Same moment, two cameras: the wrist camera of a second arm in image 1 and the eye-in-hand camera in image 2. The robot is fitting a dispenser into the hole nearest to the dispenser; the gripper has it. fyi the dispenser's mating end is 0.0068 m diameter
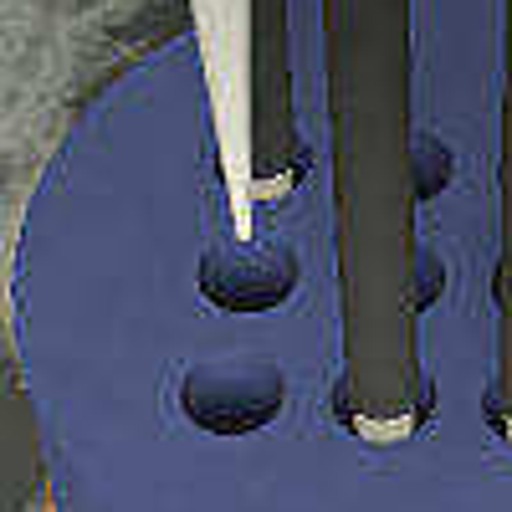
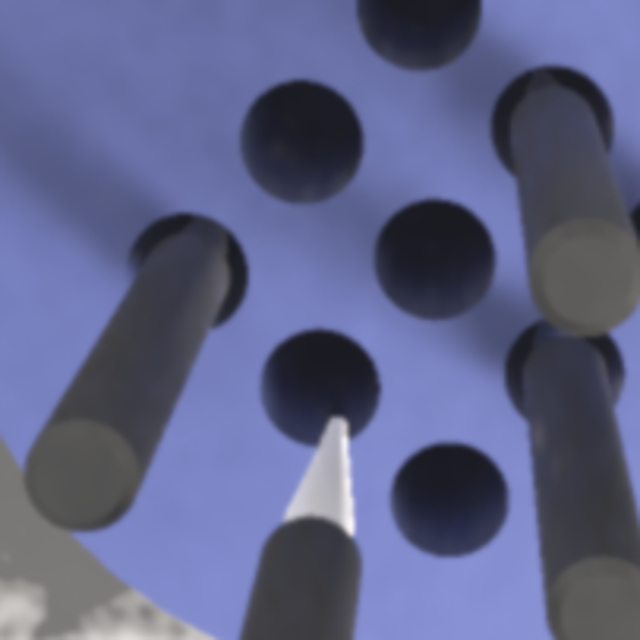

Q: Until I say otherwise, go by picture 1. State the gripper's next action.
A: Move the dispenser 0.0024 m to the far side. Then push it straight in.
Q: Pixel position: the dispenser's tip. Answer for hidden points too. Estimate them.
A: x=244, y=233
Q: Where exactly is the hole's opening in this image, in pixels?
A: x=248, y=272
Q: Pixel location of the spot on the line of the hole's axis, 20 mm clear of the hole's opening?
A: x=235, y=156
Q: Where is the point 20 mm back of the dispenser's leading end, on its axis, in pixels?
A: x=231, y=111
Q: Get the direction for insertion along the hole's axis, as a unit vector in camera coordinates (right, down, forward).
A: [-0.08, 0.57, 0.82]
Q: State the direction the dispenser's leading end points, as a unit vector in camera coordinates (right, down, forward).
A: [-0.08, 0.57, 0.82]
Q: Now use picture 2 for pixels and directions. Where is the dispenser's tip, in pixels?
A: x=337, y=424
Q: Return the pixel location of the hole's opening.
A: x=320, y=388
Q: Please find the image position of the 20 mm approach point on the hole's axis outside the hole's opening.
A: x=309, y=438
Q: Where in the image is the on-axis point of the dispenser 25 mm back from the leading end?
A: x=324, y=494
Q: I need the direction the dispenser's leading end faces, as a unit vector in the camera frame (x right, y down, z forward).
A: [-0.01, -0.28, 0.96]
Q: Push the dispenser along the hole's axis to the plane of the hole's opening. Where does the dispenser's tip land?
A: x=342, y=400
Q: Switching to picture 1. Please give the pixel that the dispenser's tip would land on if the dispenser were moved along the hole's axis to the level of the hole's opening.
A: x=250, y=289
